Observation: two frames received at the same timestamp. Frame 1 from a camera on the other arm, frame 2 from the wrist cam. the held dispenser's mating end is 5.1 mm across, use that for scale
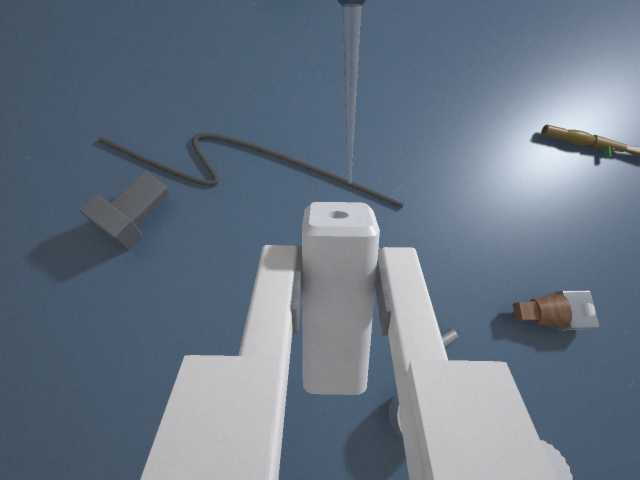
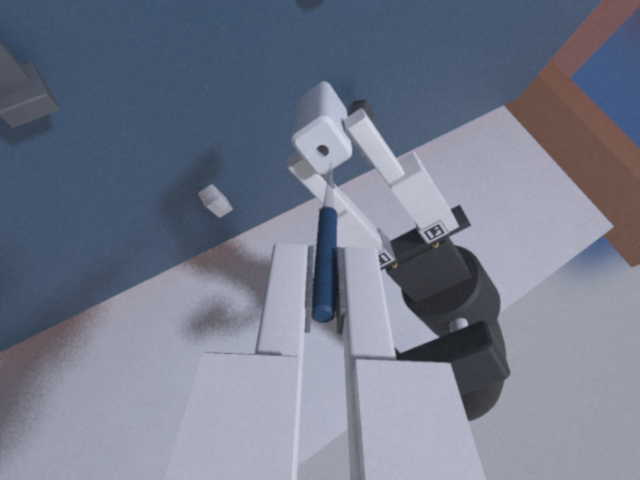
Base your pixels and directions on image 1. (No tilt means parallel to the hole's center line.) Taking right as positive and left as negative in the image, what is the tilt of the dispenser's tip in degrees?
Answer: 2°

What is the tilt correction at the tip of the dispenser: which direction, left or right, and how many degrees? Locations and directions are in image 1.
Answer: Left, 2°

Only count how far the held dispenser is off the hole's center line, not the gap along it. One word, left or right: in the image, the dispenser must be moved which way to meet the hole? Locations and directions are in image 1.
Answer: left

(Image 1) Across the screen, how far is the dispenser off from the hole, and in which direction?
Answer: 3.3 mm to the right

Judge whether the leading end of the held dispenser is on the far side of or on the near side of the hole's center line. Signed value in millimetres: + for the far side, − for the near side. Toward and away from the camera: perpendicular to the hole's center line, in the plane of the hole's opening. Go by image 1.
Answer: -3.0

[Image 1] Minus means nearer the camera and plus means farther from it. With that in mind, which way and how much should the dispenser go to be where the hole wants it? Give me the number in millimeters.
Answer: +3.0 mm
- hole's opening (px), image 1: (338, 214)
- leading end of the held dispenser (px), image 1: (349, 183)
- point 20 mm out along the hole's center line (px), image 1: (340, 155)
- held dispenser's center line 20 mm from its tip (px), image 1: (350, 117)
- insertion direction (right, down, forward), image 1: [-0.01, 0.91, 0.41]
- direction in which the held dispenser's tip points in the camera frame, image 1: [0.02, 0.92, 0.39]
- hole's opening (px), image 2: (322, 151)
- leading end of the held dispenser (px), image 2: (330, 161)
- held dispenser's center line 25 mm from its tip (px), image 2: (329, 185)
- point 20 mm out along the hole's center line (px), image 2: (322, 167)
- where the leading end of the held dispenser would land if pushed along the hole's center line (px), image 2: (330, 152)
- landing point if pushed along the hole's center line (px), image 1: (348, 218)

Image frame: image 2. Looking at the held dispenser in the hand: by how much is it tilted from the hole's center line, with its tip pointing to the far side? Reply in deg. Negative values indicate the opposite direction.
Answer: 0

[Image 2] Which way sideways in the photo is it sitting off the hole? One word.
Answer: right
